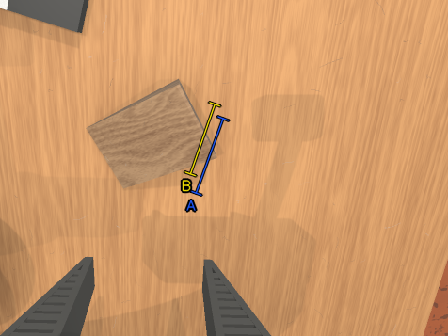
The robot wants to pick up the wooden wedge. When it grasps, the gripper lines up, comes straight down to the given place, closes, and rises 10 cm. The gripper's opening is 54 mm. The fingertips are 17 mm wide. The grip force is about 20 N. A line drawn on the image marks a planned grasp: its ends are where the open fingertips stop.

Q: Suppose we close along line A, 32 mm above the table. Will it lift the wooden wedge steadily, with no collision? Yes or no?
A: No
